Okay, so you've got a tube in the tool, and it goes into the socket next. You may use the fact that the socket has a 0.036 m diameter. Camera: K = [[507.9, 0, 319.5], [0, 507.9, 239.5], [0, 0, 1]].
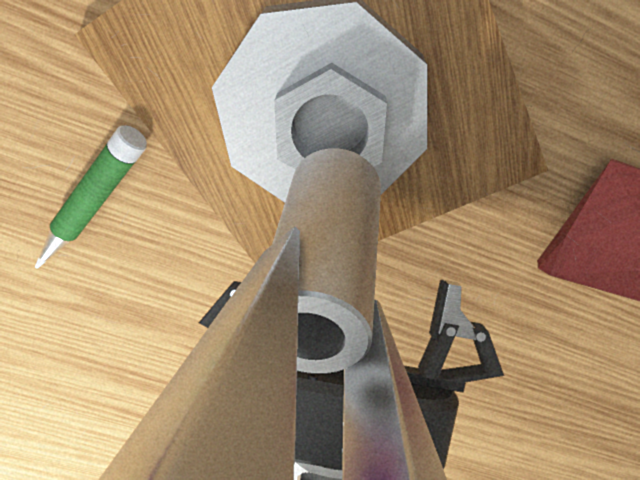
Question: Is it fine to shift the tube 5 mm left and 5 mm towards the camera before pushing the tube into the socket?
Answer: Not yet. Swing the tube's back end 4 degrees right and 5 degrees towards the camera, pivoting on its tip. Then make that move, and slide it straight in.
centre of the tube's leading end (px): x=336, y=187
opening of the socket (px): x=329, y=132
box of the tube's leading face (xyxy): [292, 148, 380, 222]
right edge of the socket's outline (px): x=368, y=135
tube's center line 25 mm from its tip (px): x=329, y=226
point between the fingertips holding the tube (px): x=323, y=275
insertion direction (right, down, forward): [0.05, -0.58, 0.81]
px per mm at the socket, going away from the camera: 2.0
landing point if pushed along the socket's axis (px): x=338, y=142
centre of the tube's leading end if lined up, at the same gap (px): x=325, y=176
